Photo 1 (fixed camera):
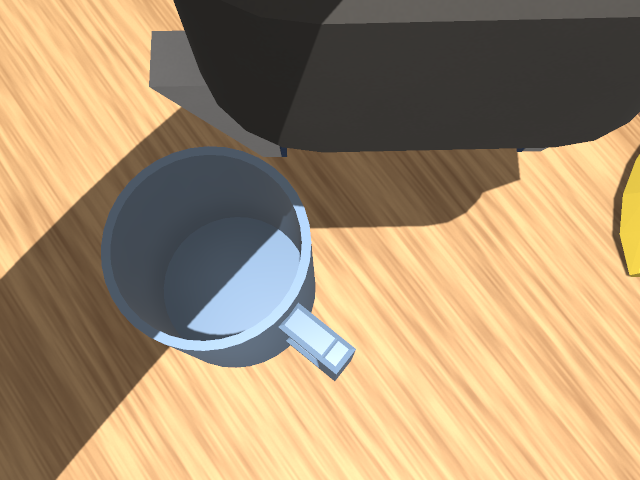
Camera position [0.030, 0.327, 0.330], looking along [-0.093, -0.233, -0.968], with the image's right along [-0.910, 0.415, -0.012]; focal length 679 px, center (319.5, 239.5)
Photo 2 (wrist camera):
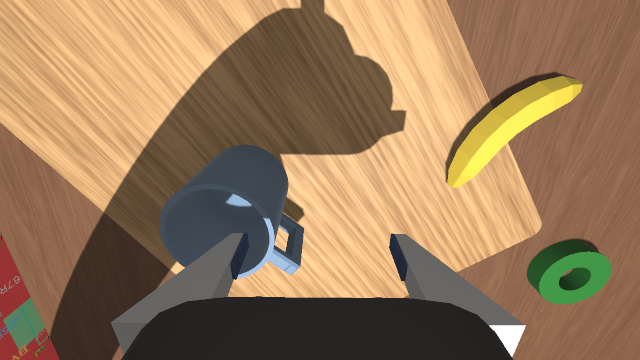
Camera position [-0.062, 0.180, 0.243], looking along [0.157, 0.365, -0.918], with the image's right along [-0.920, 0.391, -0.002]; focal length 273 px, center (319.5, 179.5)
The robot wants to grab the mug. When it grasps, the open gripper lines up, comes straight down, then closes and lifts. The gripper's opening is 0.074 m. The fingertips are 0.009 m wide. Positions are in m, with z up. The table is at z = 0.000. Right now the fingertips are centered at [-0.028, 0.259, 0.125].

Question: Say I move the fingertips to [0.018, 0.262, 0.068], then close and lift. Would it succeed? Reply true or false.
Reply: true

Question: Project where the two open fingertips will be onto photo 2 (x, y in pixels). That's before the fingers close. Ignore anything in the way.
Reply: [214, 216] and [314, 217]

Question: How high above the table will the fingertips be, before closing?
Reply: 0.068 m

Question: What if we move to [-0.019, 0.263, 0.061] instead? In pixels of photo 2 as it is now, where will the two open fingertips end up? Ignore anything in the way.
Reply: [261, 197] and [360, 198]

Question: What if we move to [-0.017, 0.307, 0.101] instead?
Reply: [277, 278] and [387, 279]
